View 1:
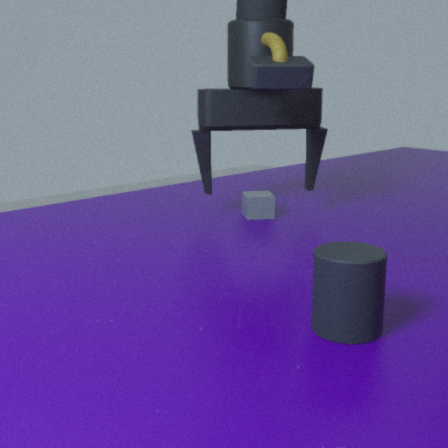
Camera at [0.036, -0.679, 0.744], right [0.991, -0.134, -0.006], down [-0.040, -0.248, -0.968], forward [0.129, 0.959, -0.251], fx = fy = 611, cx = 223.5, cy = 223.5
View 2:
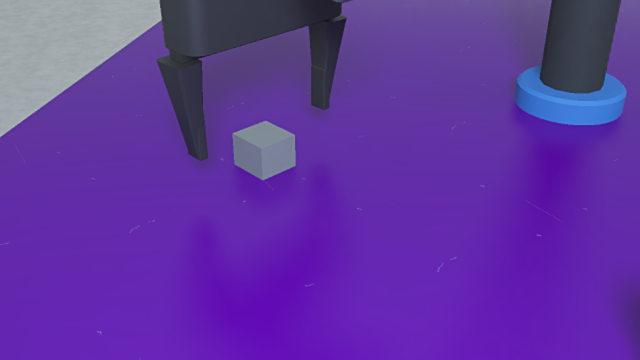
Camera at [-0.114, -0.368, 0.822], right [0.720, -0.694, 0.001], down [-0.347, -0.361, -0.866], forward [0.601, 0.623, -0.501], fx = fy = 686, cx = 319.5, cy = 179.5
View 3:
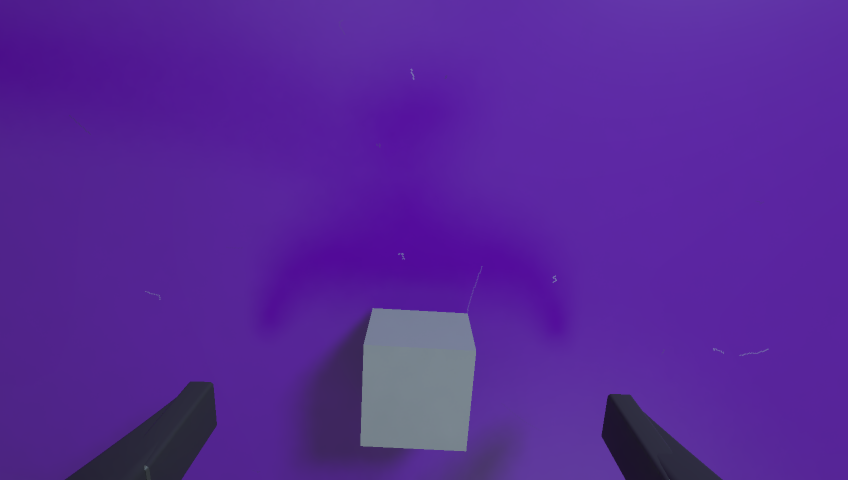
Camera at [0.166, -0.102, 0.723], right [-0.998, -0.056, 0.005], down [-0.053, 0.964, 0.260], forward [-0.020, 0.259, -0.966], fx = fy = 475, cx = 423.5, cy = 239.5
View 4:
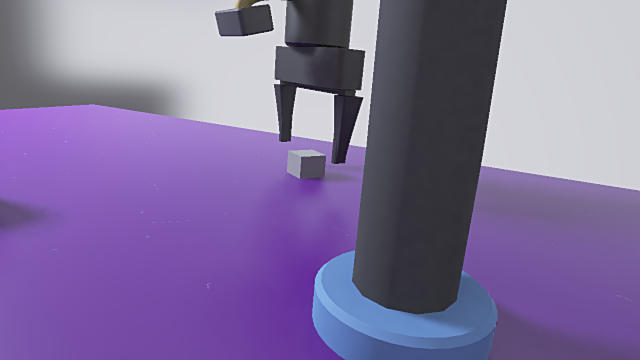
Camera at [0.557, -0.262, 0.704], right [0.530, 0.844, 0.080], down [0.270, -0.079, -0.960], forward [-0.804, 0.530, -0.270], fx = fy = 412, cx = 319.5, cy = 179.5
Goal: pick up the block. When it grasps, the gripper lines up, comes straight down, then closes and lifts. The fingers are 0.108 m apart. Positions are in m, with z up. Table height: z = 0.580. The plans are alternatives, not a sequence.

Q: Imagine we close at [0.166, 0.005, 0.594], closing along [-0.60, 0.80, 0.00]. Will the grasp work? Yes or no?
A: No

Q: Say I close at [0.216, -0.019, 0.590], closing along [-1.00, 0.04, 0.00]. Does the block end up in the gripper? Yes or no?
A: No

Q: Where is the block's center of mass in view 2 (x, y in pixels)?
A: [264, 149]
